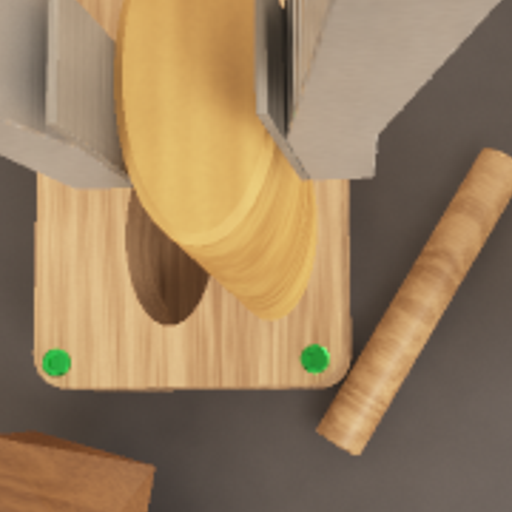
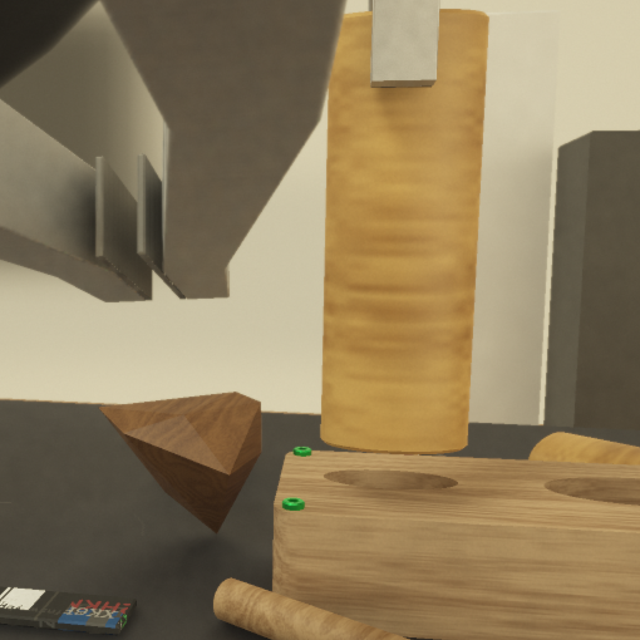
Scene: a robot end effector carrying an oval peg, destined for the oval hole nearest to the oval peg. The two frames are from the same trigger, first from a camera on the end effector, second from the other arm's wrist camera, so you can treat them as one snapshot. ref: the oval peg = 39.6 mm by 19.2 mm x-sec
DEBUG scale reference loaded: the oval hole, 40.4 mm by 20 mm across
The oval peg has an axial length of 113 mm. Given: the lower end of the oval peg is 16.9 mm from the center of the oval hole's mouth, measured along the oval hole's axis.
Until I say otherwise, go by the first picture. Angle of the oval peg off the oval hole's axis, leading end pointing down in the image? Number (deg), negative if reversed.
0
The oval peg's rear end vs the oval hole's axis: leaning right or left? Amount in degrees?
3° right
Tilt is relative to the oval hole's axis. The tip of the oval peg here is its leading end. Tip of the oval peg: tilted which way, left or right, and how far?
3° to the left
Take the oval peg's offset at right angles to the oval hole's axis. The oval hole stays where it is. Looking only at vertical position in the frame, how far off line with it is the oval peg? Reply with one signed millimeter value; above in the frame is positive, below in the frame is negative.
-0.8 mm
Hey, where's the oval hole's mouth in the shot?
(170, 233)
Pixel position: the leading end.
(270, 223)
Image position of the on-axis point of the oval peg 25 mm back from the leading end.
(260, 202)
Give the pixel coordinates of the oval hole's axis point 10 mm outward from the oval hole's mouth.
(160, 226)
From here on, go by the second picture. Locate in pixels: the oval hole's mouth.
(390, 479)
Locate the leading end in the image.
(392, 444)
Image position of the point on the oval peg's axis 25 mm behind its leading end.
(396, 355)
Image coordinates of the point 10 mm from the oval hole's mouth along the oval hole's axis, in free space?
(391, 447)
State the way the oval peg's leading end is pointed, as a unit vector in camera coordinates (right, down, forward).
[0.00, 0.99, 0.17]
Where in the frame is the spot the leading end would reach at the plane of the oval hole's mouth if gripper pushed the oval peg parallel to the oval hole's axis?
(391, 504)
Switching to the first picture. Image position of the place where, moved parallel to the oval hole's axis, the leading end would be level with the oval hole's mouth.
(280, 235)
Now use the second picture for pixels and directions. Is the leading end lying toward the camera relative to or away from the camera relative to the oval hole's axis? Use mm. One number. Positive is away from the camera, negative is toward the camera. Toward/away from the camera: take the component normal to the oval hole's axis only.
-24.2
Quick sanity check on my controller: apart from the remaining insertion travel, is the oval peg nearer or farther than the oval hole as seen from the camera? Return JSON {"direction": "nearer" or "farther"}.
{"direction": "nearer"}
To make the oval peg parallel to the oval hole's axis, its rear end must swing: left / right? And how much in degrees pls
0°
